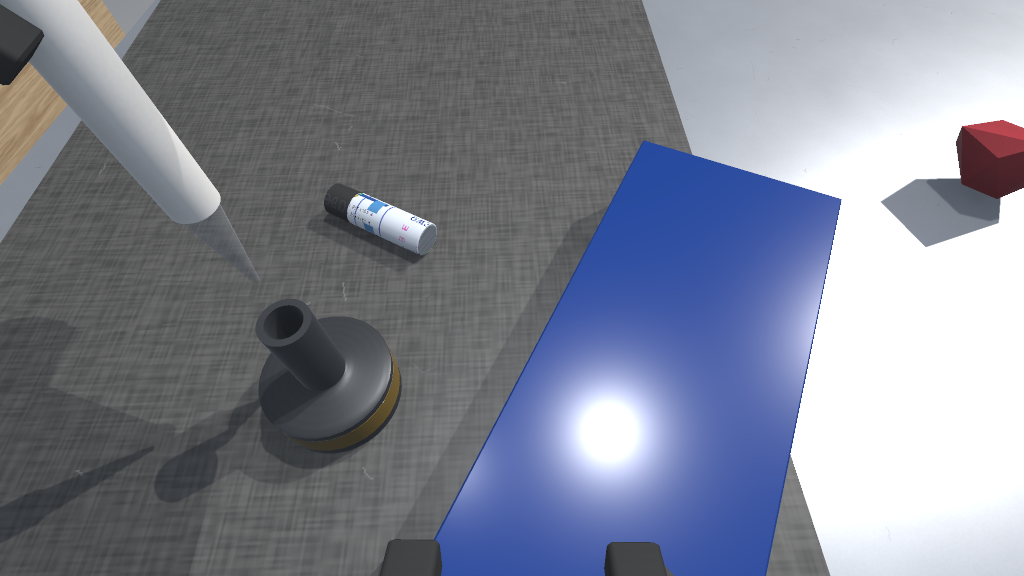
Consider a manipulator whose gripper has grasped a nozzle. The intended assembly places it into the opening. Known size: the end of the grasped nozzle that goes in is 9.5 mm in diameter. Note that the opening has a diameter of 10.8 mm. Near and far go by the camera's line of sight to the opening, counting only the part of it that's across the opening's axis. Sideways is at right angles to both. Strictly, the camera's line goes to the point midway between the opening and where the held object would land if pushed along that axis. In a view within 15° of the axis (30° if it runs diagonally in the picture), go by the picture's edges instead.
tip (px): (256, 280)
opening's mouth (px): (283, 322)
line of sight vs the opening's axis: 38 deg
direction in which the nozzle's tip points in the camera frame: [0.02, 0.54, 0.84]
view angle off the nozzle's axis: 43 deg
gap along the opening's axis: 3.9 mm
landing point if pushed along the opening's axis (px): (262, 288)
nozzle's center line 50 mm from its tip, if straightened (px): (144, 140)
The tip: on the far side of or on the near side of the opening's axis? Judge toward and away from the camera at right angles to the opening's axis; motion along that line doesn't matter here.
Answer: far side
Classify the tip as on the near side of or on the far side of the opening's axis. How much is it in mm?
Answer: far side, 14.4 mm
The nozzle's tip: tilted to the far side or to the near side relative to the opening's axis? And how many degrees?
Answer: far side, 1 deg
